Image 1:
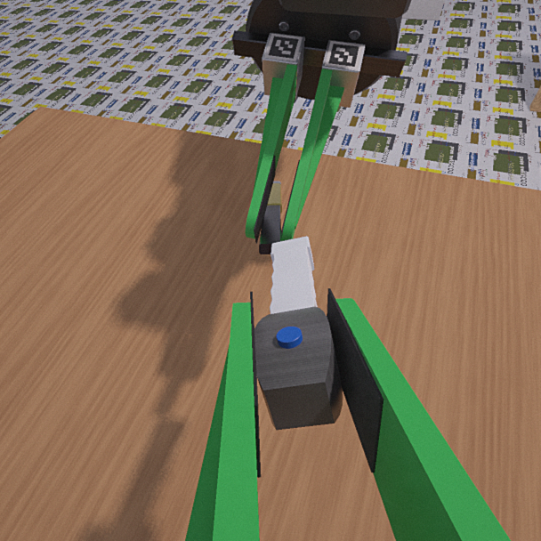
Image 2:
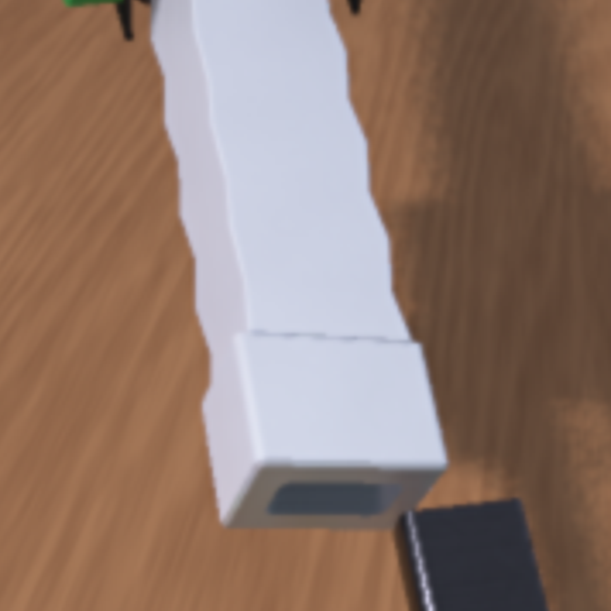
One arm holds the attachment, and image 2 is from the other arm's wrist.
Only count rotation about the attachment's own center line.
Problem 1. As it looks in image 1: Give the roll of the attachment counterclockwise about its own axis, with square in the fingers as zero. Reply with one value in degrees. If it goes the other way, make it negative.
13
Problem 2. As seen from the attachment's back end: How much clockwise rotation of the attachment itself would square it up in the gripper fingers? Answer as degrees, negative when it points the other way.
13
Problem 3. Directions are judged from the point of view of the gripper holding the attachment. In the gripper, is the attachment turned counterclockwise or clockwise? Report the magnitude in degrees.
Counterclockwise, 13 deg
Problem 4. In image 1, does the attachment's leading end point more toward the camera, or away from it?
Away
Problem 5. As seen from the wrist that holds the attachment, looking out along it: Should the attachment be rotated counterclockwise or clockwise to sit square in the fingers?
Clockwise
